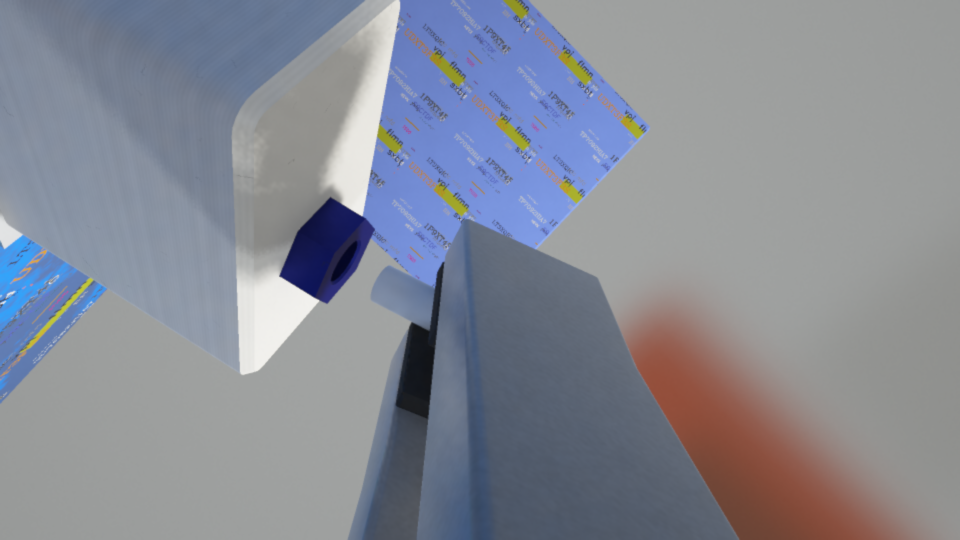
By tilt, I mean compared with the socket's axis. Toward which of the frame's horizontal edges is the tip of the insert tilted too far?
Toward the bottom edge
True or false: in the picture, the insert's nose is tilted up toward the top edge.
False
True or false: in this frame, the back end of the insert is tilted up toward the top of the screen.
True
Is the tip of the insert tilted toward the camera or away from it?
away
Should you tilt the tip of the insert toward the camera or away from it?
toward
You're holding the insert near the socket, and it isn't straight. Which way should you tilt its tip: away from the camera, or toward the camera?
toward
